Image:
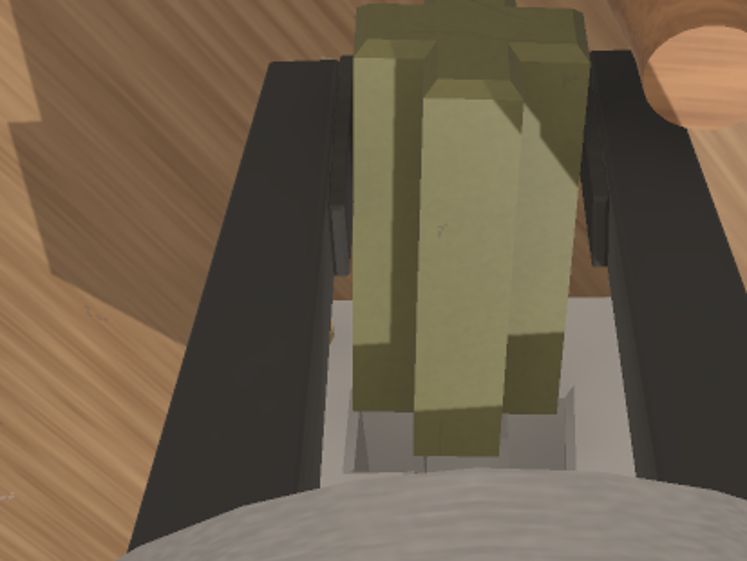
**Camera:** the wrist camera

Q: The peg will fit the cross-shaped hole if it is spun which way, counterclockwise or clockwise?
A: clockwise
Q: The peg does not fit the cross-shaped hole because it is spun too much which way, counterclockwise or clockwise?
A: counterclockwise
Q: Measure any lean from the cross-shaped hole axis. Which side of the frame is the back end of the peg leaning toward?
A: Right
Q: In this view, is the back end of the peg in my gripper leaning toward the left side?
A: No
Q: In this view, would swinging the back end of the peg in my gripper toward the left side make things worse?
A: No
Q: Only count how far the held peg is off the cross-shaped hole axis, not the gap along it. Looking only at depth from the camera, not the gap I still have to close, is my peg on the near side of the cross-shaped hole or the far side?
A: It's on the far side.
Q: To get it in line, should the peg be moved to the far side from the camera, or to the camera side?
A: To the camera side, 3.6 mm.
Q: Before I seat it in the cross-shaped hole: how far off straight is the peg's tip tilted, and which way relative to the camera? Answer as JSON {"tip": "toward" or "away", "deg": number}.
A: {"tip": "toward", "deg": 6}
